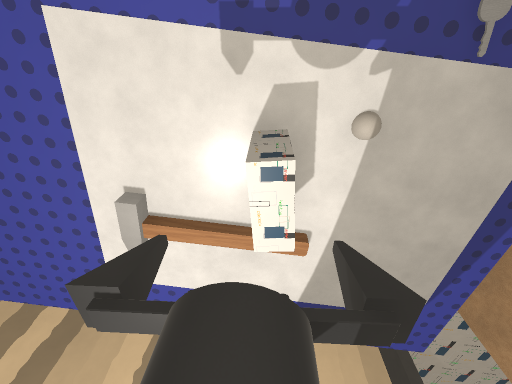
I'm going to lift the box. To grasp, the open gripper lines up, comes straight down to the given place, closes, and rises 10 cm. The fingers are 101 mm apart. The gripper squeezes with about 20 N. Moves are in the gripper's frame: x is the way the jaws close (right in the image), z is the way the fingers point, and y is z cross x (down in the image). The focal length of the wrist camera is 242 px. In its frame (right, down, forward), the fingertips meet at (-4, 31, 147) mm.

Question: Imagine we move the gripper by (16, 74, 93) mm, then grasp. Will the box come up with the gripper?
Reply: Yes.

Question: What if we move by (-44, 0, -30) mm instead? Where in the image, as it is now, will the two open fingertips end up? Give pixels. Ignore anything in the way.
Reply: (62, 273) and (257, 281)

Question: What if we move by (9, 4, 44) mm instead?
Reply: (200, 207) and (330, 210)
